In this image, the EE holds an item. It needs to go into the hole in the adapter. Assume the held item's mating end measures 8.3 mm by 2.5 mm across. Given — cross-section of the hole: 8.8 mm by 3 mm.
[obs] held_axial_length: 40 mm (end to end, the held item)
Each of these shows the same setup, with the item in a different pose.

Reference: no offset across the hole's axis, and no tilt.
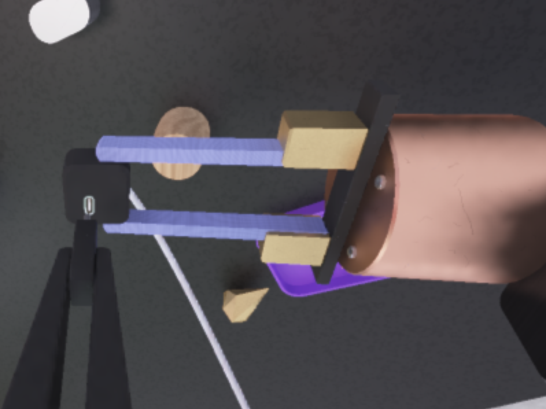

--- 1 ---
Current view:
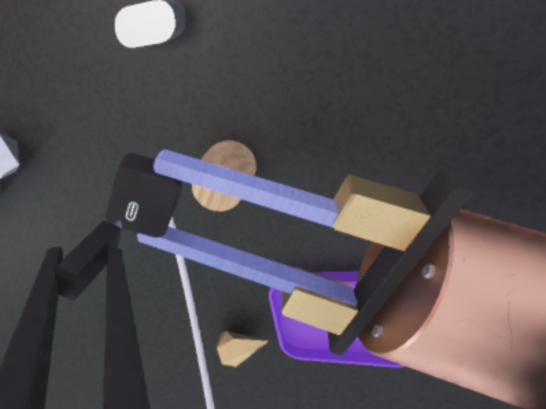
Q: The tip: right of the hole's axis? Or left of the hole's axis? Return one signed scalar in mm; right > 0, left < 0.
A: -3.4
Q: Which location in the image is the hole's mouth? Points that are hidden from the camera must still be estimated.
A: (131, 211)
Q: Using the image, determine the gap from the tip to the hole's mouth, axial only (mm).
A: 13.9 mm

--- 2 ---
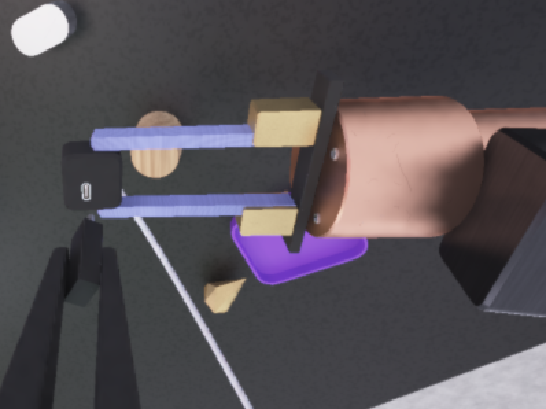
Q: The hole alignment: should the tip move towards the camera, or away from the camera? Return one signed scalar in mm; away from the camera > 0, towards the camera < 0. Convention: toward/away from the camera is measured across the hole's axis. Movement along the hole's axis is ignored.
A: 4.6
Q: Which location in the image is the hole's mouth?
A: (86, 191)
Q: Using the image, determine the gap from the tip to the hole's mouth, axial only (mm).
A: 30.9 mm

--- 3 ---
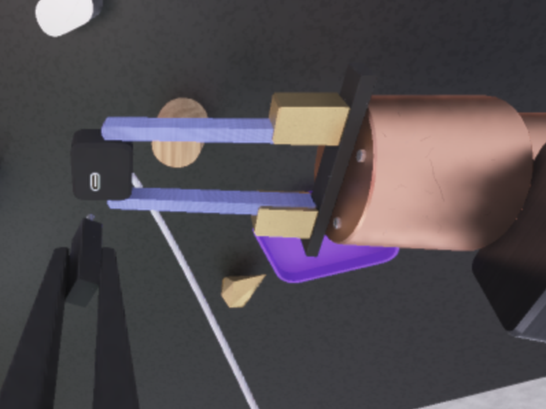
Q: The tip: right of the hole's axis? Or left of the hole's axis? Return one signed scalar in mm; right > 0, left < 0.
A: -1.7
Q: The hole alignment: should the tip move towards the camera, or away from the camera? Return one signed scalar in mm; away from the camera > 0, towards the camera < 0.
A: -0.9
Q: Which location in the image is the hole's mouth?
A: (95, 181)
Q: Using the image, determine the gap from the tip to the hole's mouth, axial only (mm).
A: 29.2 mm

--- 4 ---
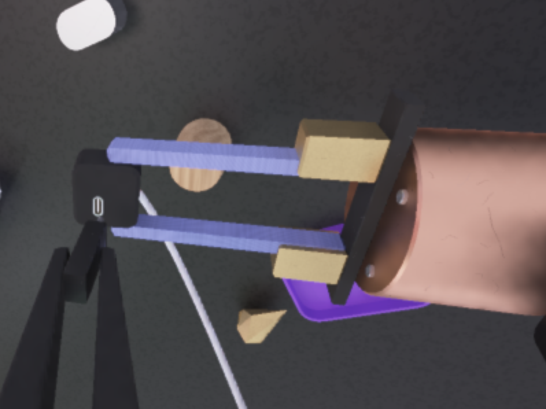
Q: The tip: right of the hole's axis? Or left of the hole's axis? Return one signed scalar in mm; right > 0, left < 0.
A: 2.7
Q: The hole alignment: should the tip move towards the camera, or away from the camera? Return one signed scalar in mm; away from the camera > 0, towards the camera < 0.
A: -2.3
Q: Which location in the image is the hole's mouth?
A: (97, 206)
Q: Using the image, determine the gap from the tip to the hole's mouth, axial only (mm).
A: 9.3 mm

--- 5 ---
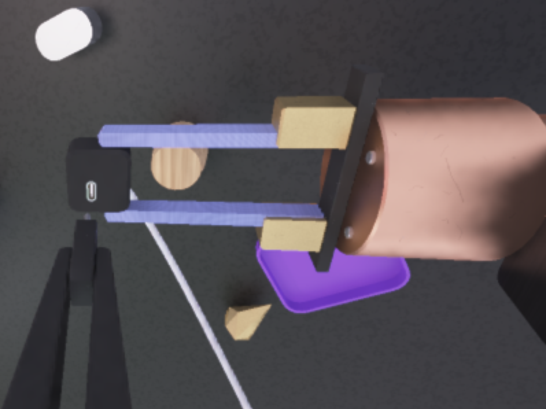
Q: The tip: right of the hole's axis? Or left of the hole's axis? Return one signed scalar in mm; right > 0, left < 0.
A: -0.1
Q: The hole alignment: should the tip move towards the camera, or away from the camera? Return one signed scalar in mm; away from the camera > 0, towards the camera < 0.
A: -3.9
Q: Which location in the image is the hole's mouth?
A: (91, 191)
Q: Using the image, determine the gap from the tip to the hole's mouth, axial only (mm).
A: 18.9 mm

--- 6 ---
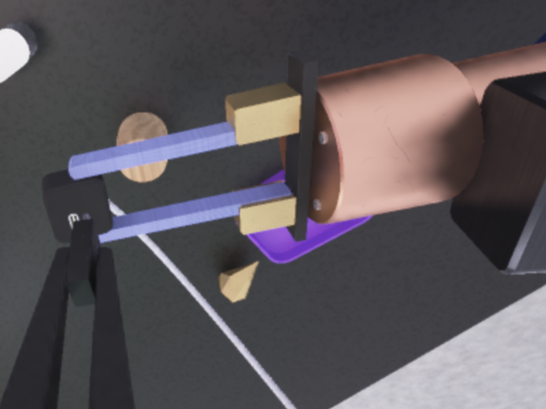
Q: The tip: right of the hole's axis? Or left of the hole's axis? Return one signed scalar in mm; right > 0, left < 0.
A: 5.8
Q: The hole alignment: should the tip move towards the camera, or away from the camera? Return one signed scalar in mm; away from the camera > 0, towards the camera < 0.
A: 11.7
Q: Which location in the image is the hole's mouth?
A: (74, 222)
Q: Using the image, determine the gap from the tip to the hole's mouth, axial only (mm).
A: 17.3 mm
